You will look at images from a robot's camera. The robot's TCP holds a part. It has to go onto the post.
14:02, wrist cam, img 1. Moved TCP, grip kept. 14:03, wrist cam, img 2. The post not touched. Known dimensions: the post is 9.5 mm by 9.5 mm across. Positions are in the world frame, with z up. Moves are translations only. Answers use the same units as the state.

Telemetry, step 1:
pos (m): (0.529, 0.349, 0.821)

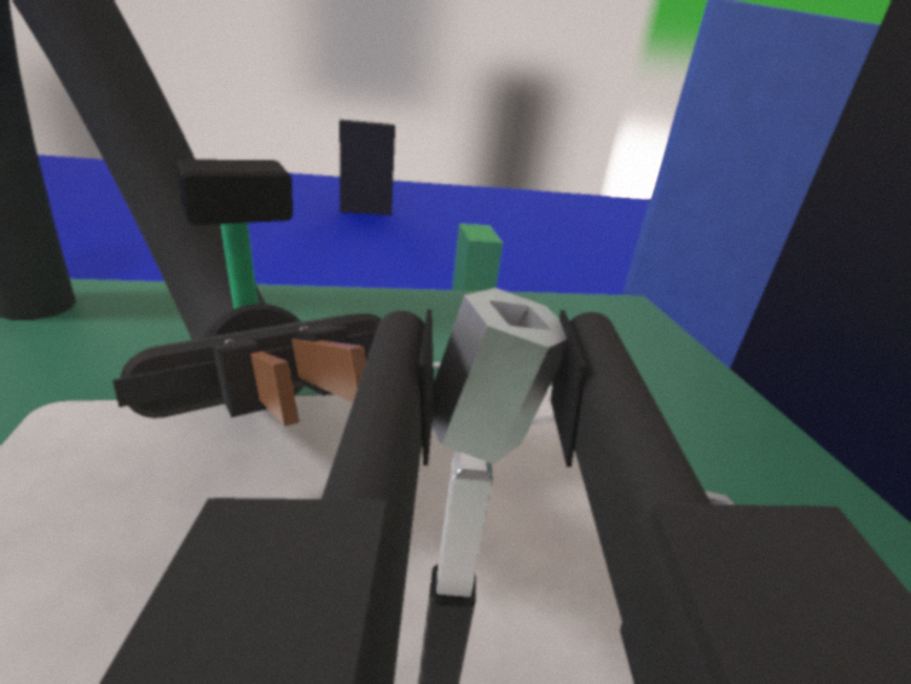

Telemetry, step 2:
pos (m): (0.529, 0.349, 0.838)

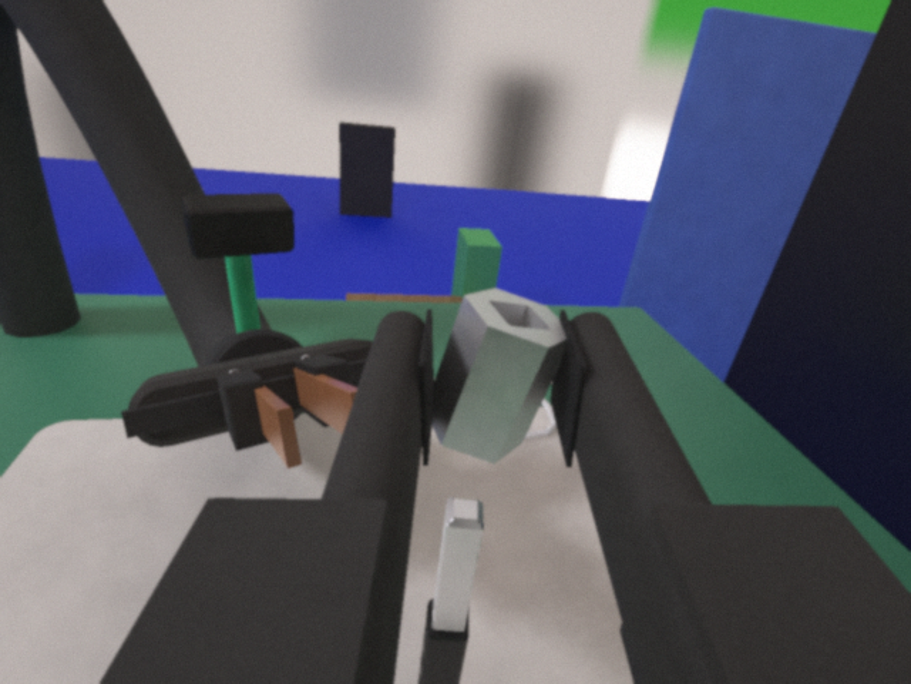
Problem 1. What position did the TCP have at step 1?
(0.529, 0.349, 0.821)
